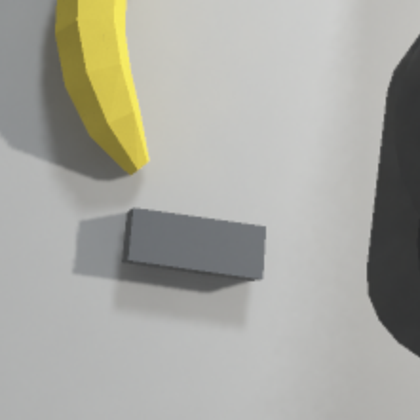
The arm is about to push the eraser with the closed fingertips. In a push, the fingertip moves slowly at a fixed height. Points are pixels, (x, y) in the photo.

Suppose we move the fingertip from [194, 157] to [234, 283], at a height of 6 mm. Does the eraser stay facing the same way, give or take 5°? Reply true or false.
false

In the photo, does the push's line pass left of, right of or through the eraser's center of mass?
Right of it

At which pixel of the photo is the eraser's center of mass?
[192, 244]
